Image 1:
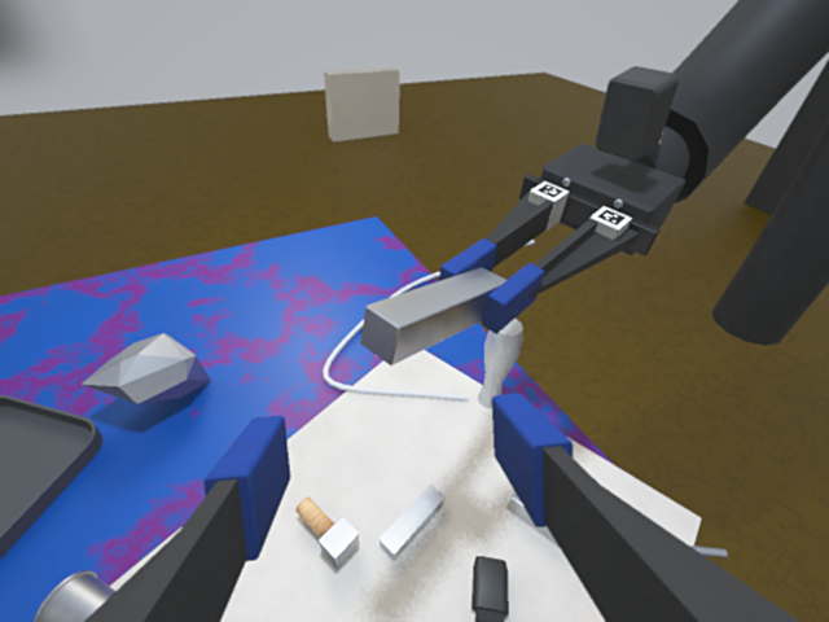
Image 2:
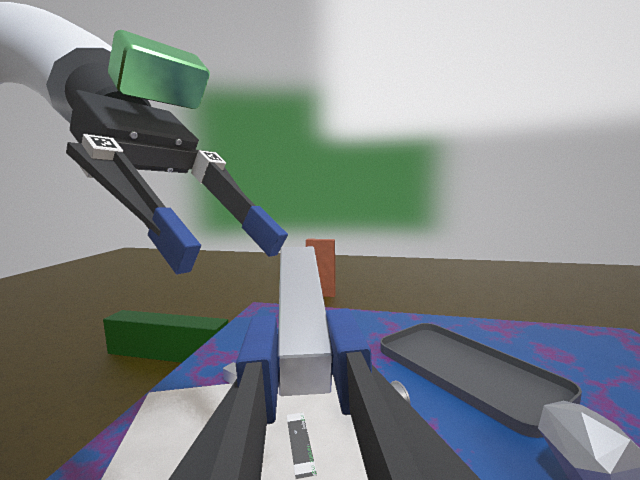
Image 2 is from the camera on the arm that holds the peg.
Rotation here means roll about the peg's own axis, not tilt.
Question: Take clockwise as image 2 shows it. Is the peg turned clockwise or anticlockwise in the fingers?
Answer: Clockwise
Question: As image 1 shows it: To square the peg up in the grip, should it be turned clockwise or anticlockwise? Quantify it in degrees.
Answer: Clockwise, 4 degrees
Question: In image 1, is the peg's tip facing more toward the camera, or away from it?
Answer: Toward
